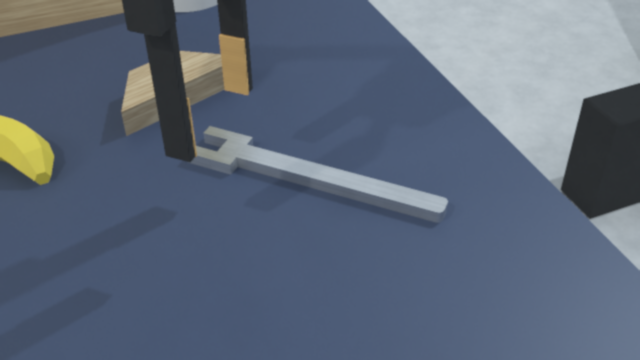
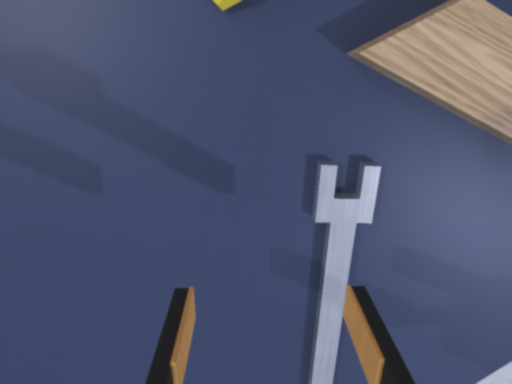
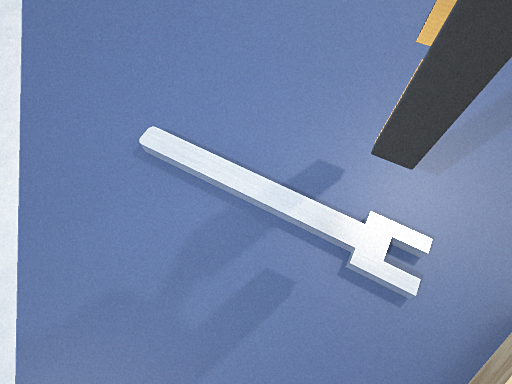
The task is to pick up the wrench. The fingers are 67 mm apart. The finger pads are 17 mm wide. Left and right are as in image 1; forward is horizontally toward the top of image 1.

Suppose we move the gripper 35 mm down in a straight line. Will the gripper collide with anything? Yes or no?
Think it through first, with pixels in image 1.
Path of the gripper's tip: (211, 121) to (217, 164)
Height above the table: 70 mm to 36 mm
Nothing is in the way.
Answer: No
